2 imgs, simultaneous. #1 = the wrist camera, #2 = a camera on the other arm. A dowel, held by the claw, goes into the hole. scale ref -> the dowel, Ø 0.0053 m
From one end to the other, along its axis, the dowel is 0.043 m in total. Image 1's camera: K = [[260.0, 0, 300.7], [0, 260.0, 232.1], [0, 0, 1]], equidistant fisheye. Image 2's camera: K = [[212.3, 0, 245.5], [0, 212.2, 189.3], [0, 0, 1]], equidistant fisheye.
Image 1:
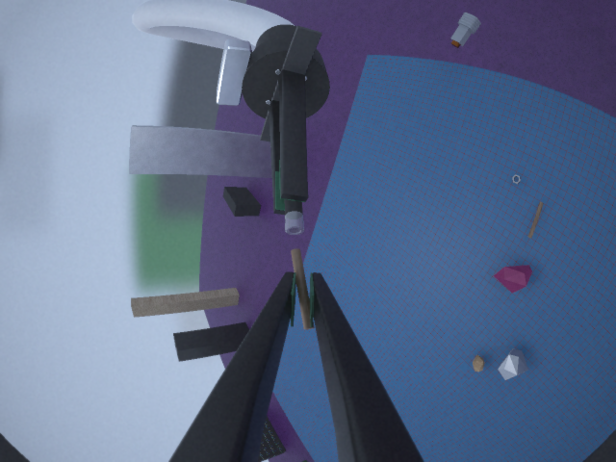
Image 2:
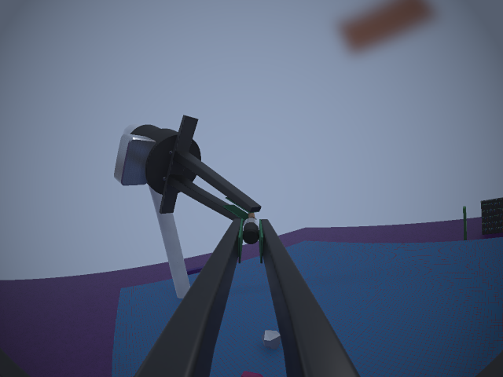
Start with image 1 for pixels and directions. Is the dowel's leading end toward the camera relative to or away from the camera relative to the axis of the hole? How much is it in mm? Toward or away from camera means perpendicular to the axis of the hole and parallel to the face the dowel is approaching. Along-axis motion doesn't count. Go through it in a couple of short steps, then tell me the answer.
Image 1: tip at x=295, y=250, hole at x=294, y=231
Image 2: tip at x=252, y=219, hole at x=251, y=224
Let g be the gap along the axis, d the offset away from image 1's camera, and s the offset to the right in image 1
s ≈ -0.1 mm
In image 1 it looks 10.7 mm out along the axis: 0.88 g + 0.47 d = 10.7
In image 2 it looks 0.8 mm across the axis (right is positive): 0.95 d - 0.32 s = 0.8
Solving: g = 11.7 mm, d = 0.8 mm
=> away, 0.8 mm
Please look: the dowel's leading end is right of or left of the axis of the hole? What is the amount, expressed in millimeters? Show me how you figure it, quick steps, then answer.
Tip at x=295, y=250, hole at x=294, y=231
Gap along the axis ≈ 11.6 mm
Pushed straight in, it lands at x=294, y=231
Its miss has a component of 0.2 px left
Scale that way ≈ 1.78 px/mm
Offset = 0.2 / 1.78 = 0.1 mm
=> left, 0.1 mm
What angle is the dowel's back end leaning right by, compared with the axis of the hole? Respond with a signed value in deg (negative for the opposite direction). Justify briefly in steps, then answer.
Tip at x=295, y=250
30 mm back along its center line: x=304, y=304
If it were straight, that would be at x=298, y=304
The difference has a component of 6.4 px right
At about 1.98 px/mm, that's 6.4 / 1.98 = 3.2 mm
Its back end leans asin(3.2 / 30) = 6° that way, so its tip points left
=> 6
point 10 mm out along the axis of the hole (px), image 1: x=295, y=247
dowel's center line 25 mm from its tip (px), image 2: x=251, y=213
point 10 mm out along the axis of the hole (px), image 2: x=251, y=220
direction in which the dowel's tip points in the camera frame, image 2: [0.00, 0.07, -1.00]
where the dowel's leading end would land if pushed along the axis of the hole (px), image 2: x=252, y=224
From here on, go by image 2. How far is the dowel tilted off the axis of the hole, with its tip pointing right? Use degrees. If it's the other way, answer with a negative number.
2
